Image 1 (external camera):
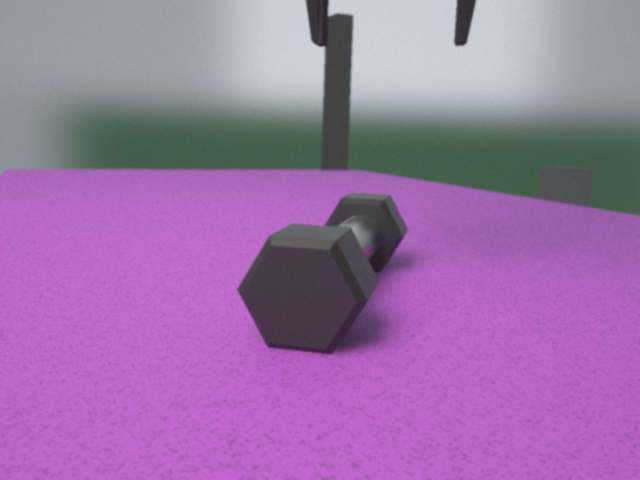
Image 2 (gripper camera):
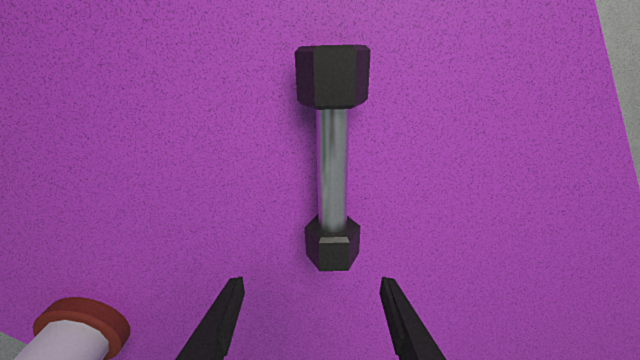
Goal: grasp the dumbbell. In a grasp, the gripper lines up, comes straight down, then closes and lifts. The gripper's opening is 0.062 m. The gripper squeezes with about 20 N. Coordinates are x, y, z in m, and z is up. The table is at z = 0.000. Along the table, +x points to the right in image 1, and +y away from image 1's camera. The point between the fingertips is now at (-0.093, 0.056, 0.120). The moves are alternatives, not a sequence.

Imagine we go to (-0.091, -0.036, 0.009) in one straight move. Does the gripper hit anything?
Yes

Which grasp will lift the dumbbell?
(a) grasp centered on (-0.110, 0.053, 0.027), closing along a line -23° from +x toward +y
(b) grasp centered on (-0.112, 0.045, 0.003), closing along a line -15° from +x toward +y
(b)

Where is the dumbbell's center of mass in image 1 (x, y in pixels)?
(344, 252)

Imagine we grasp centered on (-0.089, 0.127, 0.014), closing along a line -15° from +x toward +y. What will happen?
It swings in the fingers, since they grip too far from its center of mass.

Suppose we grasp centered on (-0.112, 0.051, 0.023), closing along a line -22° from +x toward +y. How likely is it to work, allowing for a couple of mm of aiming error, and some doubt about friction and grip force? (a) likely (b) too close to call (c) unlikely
b

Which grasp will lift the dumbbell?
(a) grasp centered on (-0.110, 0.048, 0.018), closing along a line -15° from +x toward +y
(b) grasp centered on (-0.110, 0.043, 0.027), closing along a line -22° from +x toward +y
(a)

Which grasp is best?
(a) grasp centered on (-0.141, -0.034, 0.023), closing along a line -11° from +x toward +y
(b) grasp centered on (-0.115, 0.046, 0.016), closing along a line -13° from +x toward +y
(b)

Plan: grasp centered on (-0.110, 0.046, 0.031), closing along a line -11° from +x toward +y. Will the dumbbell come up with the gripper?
No.

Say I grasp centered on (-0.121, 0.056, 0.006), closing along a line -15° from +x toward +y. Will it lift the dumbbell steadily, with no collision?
Yes.
